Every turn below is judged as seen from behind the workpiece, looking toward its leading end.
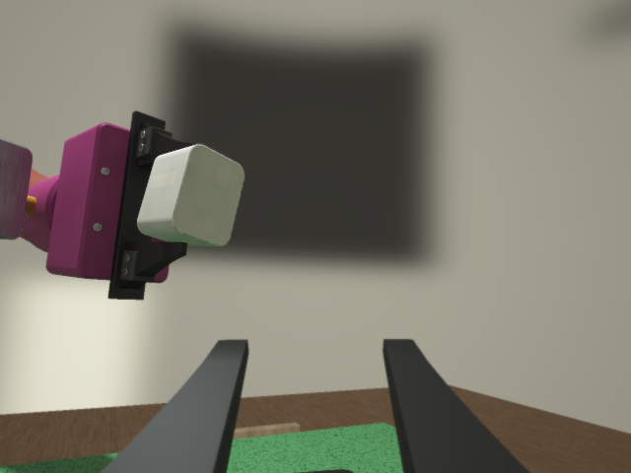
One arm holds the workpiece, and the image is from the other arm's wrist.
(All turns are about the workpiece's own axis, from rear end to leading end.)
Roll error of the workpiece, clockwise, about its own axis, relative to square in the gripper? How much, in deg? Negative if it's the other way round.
-9
